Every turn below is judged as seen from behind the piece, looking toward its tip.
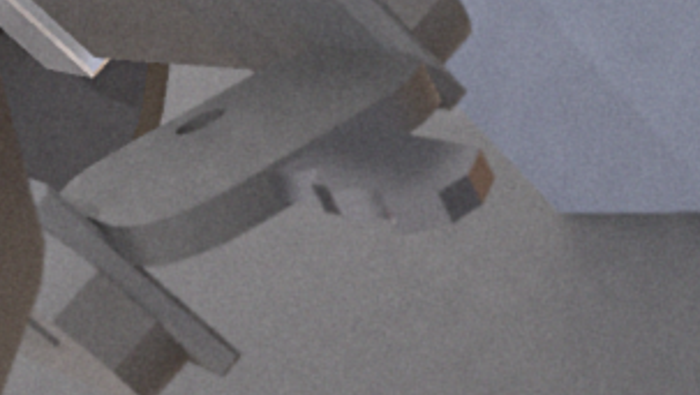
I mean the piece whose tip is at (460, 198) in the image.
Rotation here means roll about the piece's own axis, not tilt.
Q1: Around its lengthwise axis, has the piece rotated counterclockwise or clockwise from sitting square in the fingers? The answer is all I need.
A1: counterclockwise

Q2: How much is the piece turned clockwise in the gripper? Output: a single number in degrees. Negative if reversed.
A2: -19
